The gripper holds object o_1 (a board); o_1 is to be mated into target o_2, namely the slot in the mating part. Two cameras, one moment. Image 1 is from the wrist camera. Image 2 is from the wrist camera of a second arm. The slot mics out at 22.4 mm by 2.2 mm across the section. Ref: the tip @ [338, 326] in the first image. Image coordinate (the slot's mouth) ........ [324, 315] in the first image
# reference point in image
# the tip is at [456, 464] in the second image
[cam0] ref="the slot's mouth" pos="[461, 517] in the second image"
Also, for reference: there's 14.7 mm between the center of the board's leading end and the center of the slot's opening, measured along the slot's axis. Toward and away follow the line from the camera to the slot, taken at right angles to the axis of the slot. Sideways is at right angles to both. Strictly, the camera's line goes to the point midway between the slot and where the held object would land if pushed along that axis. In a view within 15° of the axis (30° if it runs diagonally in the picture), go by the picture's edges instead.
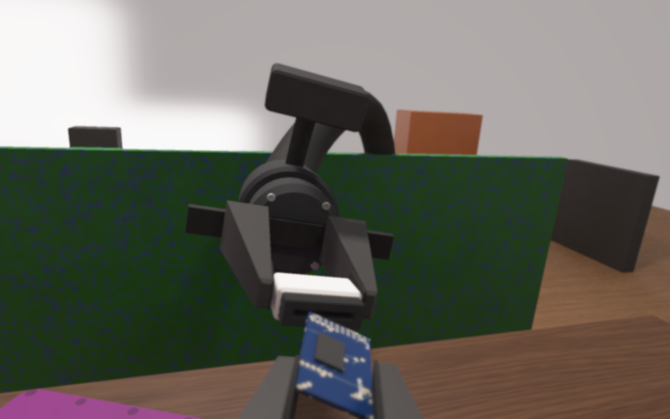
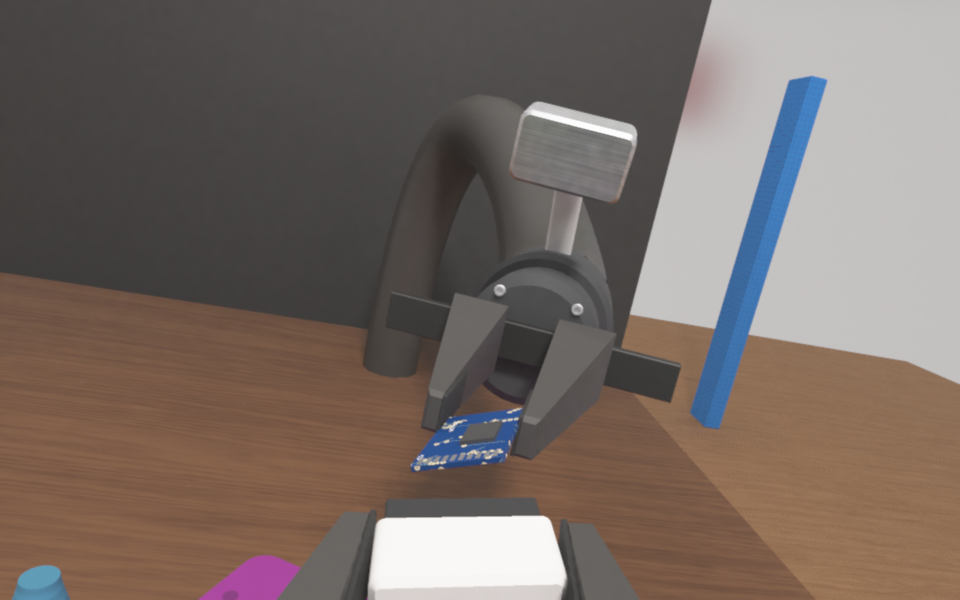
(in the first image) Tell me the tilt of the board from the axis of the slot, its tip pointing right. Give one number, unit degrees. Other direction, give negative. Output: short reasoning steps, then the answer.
Tip at [338, 326]
30 mm back along its center line: [335, 393]
If it were straight, that would be at [371, 380]
The difference has a component of 38.0 px left
At about 3.93 px/mm, that's 38.0 / 3.93 = 9.7 mm
Its tail end leans asin(9.7 / 30) = 19° that way, so its tip points right
So: 19
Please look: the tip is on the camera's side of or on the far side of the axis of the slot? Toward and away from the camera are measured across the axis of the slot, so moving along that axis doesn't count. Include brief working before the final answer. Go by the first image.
The first image: tip at [338, 326], slot at [324, 315]
The second image: tip at [456, 464], slot at [461, 517]
Let g be the gap along the axis, d the offset away from the first image's camera, and s the offset to the right in the first image
s ≈ 2.2 mm
In the first image it looks 5.5 mm out along the axis: 0.5 g + 0.87 d - 0.01 s = 5.5
In the second image it looks 11.4 mm out along the axis: 0.61 g - 0.56 d + 0.56 s = 11.4
Solving: g = 14.7 mm, d = -2.1 mm
So: camera's side
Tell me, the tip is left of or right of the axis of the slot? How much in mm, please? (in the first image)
2.2 mm right
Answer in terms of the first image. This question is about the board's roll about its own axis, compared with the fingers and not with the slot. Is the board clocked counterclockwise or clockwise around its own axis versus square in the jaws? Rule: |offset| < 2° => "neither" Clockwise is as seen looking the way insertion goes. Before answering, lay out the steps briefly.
Across its tip, its midline runs from [308, 313] to [368, 340]
Square in the fingers, that would run from [305, 324] to [372, 329]
So it's rolled about 24° clockwise
So: clockwise
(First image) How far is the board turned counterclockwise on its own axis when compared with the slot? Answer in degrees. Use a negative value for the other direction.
-14
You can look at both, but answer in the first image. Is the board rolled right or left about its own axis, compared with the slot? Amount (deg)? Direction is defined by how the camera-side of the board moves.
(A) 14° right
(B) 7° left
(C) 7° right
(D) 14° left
A
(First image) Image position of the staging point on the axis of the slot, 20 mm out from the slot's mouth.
[340, 343]
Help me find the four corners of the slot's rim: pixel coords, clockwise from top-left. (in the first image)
[294, 310], [354, 314], [352, 319], [293, 316]
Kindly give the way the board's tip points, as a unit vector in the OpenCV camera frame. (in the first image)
[0.04, -0.32, 0.95]
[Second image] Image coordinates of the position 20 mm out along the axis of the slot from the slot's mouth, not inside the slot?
[456, 462]
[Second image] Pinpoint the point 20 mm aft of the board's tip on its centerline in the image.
[474, 433]
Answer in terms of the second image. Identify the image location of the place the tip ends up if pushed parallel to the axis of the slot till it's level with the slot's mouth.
[459, 505]
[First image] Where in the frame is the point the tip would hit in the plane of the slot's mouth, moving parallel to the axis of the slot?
[327, 307]
